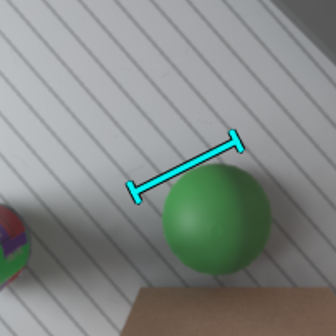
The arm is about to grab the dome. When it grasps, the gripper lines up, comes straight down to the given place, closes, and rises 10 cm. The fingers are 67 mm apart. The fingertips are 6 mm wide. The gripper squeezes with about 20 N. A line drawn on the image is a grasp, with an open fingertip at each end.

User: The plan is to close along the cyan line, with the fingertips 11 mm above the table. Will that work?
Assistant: No
